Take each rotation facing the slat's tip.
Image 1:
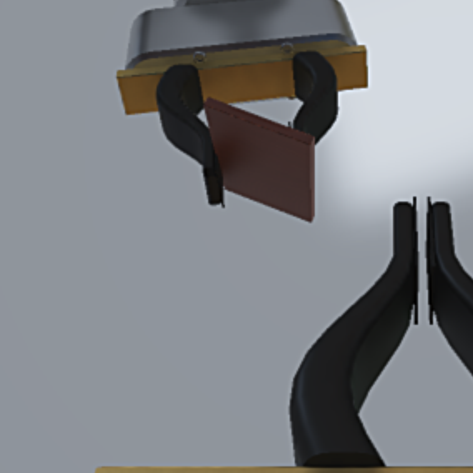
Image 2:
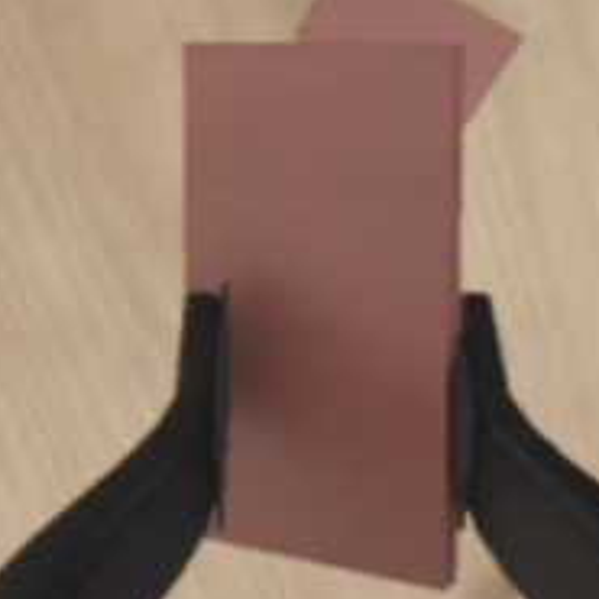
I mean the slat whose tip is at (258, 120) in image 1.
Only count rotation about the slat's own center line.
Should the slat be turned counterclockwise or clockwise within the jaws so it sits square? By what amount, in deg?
32° counterclockwise
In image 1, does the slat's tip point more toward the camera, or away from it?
toward
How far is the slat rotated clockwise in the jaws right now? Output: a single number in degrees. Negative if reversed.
32
